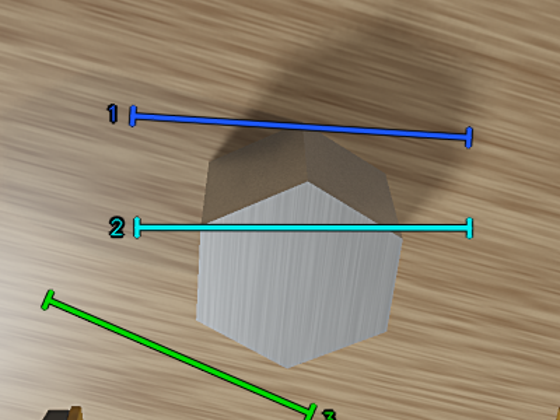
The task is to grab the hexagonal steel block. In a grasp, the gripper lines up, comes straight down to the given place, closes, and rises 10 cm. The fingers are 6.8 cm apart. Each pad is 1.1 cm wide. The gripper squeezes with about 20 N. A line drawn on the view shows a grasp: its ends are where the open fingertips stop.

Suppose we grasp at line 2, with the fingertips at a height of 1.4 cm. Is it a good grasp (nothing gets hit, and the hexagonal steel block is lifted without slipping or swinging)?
Yes
